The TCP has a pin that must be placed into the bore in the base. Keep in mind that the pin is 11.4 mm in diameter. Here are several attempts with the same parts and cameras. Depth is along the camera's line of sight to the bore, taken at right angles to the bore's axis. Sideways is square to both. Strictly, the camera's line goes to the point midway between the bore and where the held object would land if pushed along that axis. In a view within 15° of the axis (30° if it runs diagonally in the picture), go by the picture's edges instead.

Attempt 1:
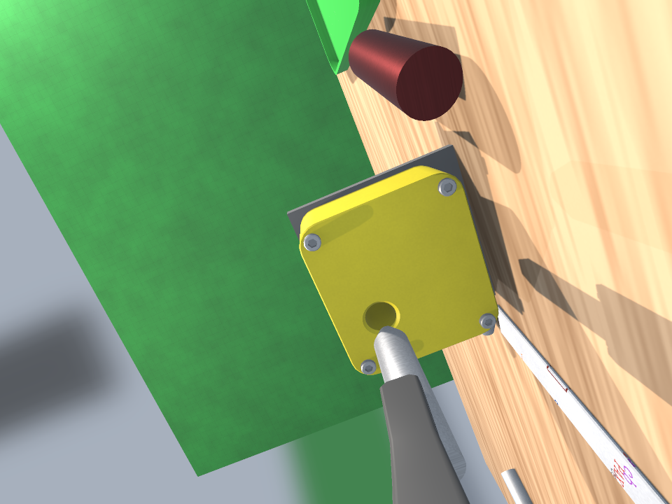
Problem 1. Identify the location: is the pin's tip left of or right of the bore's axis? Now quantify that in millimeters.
0 mm
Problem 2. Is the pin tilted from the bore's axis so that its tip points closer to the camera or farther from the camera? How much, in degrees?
0 degrees
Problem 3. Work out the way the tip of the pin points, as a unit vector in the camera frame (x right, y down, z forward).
[-0.07, -0.32, 0.95]

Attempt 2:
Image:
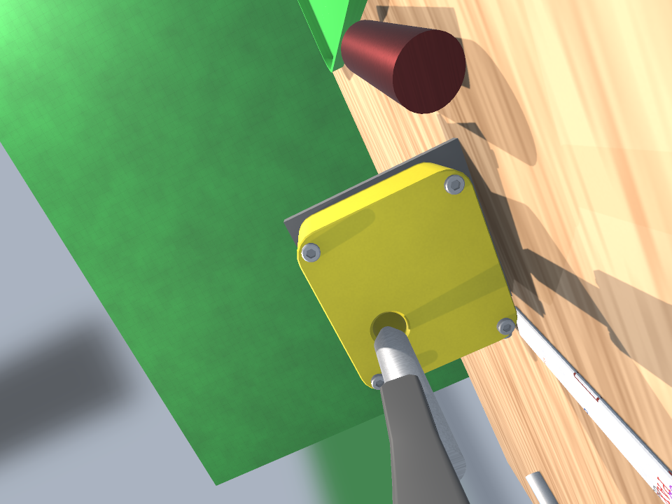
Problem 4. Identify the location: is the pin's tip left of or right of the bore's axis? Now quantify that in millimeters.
left, 1 mm
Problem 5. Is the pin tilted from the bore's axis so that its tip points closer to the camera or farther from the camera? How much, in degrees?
0 degrees
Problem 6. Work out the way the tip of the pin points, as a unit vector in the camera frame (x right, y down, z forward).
[-0.07, -0.32, 0.95]

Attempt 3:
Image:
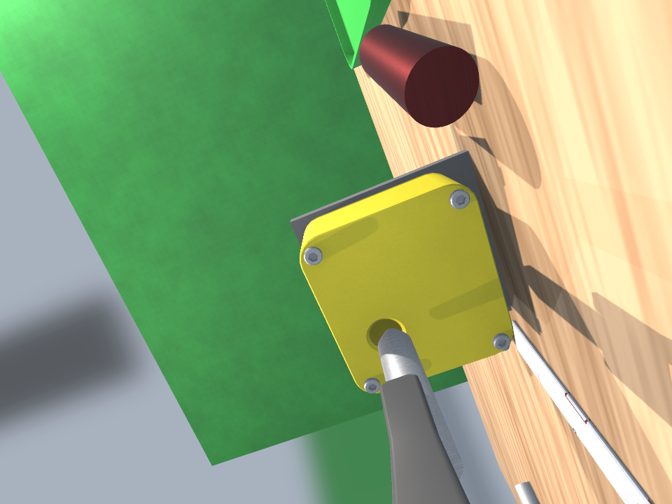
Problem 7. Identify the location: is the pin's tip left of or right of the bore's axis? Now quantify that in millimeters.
right, 2 mm
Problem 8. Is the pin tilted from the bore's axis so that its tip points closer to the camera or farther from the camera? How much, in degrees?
farther, 2 degrees
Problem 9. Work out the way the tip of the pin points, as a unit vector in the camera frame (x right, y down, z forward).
[-0.03, -0.30, 0.95]

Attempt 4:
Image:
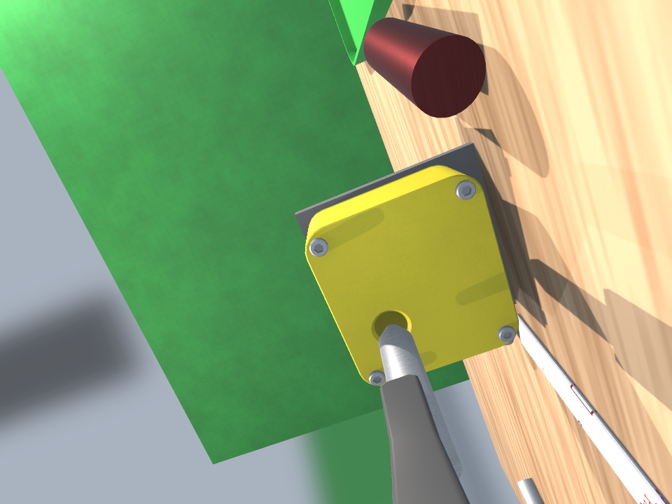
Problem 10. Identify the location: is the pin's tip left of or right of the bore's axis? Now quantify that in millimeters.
0 mm
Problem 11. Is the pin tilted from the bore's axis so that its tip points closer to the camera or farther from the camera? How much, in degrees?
0 degrees
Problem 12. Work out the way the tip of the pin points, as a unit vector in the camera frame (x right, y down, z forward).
[-0.02, -0.34, 0.94]

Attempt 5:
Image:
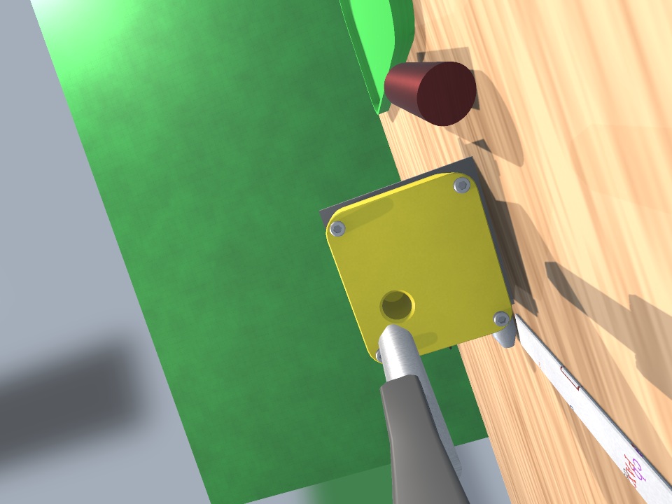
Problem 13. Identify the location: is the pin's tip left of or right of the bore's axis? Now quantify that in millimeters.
left, 4 mm
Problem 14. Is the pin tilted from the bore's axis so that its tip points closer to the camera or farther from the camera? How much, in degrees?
closer, 9 degrees
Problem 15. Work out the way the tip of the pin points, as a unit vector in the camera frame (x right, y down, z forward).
[-0.02, -0.34, 0.94]

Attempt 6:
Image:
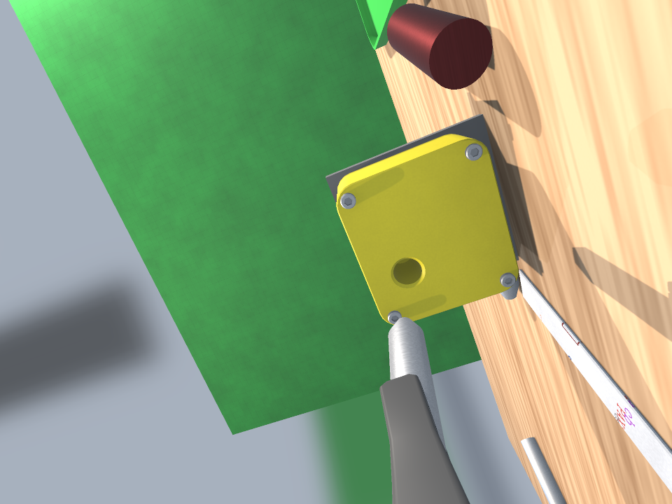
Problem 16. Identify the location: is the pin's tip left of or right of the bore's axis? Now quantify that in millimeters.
left, 7 mm
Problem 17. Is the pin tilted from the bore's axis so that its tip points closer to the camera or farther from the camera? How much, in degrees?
closer, 1 degree
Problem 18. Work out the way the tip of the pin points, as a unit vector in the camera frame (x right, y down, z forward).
[0.09, -0.41, 0.91]

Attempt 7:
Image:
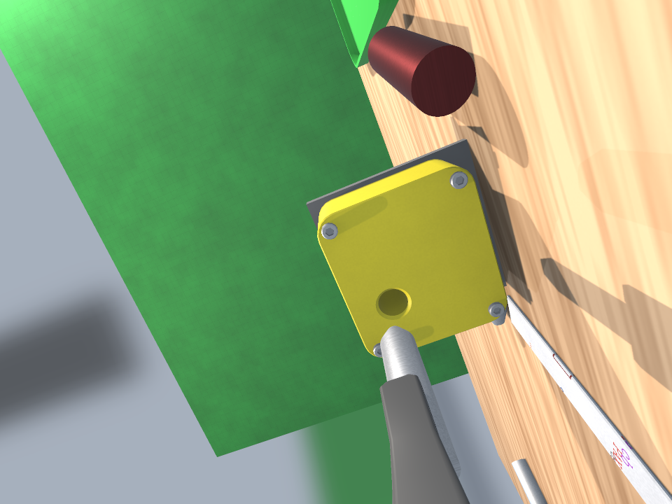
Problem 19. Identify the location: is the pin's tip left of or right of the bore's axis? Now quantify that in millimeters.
left, 3 mm
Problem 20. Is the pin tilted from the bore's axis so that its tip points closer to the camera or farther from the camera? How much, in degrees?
farther, 1 degree
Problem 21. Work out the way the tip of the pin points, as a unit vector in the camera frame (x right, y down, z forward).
[0.00, -0.33, 0.95]

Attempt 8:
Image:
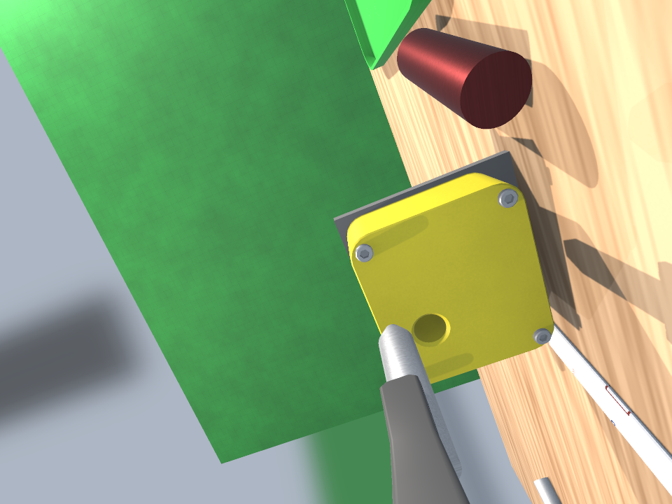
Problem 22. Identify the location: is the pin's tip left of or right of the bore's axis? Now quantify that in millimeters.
left, 13 mm
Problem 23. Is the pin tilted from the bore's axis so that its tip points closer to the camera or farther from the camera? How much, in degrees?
0 degrees
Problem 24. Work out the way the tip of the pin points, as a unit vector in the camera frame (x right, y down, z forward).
[-0.02, -0.34, 0.94]
